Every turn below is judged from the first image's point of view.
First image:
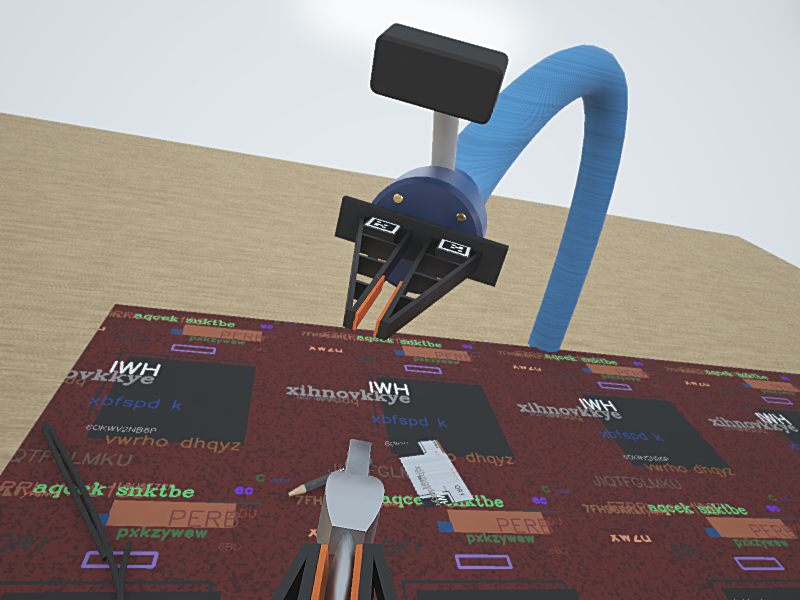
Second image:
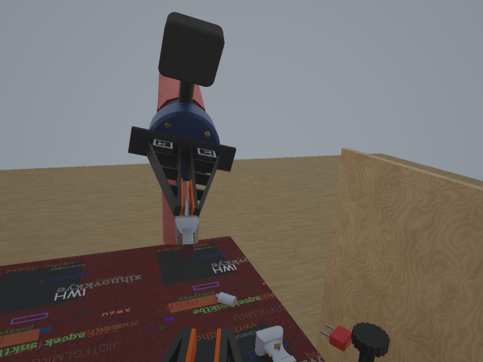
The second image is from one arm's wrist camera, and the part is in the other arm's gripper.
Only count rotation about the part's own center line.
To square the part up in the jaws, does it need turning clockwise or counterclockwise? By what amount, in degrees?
Counterclockwise, 12°
